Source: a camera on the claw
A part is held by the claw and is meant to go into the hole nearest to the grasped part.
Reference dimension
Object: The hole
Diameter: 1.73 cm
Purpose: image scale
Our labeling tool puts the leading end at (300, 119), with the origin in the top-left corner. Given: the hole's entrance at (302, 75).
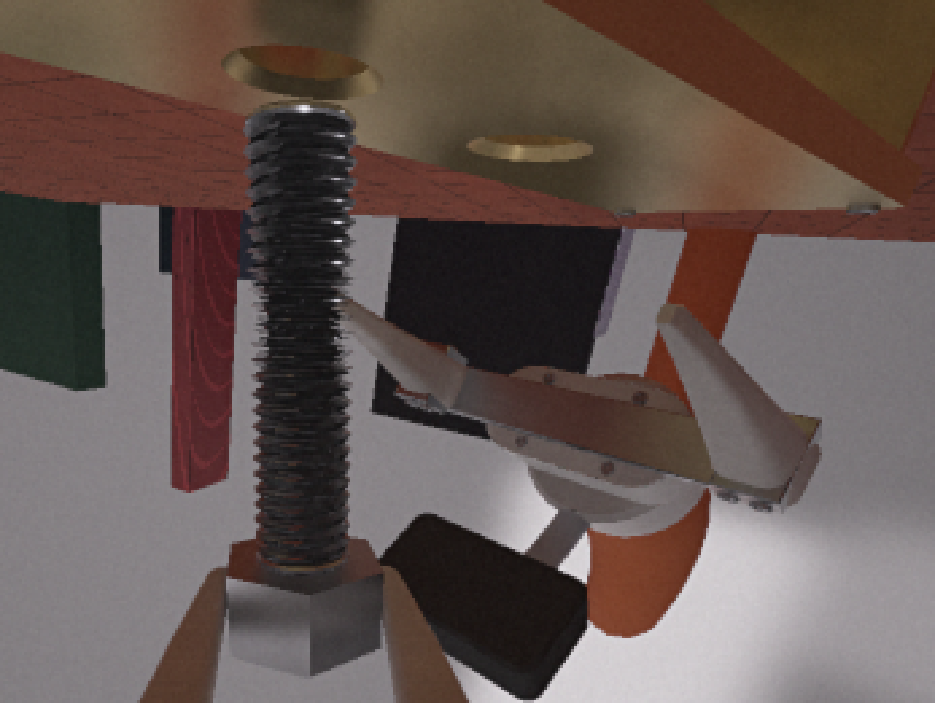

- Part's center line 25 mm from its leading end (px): (301, 310)
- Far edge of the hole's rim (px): (301, 94)
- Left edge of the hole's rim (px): (237, 67)
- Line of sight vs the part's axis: 73°
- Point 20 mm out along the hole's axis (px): (290, 241)
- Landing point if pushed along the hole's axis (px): (303, 80)
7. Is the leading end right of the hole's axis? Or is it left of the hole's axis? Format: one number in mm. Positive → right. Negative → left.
0.1
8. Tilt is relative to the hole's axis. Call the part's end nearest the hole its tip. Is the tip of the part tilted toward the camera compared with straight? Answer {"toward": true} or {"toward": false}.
{"toward": false}
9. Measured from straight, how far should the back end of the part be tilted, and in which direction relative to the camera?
5°, away from the camera
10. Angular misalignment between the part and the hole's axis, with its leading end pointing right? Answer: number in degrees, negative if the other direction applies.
-5
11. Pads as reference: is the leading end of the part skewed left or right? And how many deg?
0°
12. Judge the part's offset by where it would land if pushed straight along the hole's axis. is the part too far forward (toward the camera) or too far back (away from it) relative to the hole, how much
too far back, 2.1 mm
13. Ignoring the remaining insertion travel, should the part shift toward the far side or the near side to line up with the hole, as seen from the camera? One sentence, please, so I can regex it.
It should shift toward the near side.
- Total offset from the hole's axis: 2.1 mm
